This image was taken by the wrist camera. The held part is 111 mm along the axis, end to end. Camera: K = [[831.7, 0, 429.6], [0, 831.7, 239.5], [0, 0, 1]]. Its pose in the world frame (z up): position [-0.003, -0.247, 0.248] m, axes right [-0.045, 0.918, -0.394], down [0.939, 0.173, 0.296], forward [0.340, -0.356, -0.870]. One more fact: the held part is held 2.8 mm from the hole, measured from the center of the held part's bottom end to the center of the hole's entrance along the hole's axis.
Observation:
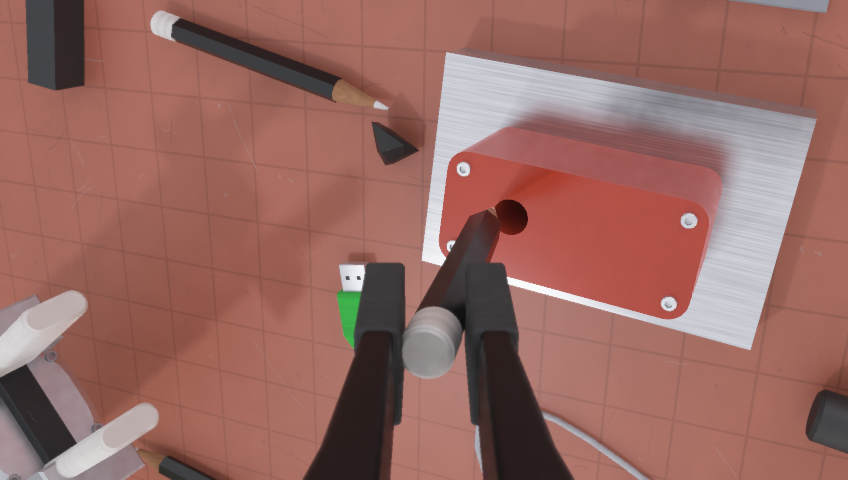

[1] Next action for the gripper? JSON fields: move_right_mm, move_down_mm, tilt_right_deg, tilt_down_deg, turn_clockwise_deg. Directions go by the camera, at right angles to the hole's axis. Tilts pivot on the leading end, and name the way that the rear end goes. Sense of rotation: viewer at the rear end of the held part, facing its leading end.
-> {"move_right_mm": 4.5, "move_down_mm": 2.9, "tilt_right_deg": -13, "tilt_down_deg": 3, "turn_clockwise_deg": 0}

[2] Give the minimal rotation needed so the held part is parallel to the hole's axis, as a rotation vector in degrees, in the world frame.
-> [13, 4, 0]

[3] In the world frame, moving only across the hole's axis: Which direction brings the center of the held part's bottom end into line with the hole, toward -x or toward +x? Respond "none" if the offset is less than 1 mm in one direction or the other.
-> +x

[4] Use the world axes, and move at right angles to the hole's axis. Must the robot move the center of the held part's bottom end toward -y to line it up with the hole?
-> no
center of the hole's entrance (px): [510, 217]
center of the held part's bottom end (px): [493, 208]
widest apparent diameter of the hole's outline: 37 px
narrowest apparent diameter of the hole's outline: 34 px
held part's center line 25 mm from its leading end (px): [483, 229]
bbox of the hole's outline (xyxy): [492, 199, 527, 234]
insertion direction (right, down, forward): [0.39, -0.30, 0.87]
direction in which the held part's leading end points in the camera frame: [0.18, -0.26, 0.95]
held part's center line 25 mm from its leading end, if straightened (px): [463, 232]
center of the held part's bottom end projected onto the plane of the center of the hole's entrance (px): [496, 206]
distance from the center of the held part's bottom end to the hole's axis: 5.4 mm
